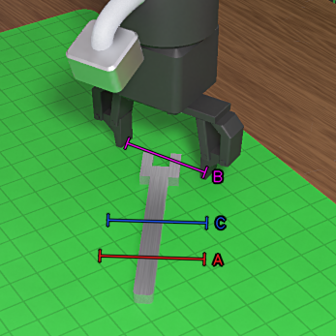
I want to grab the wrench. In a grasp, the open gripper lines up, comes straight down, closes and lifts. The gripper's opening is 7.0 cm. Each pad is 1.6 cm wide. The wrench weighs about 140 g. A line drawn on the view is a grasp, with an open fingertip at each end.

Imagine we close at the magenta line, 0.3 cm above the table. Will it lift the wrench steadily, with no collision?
No.
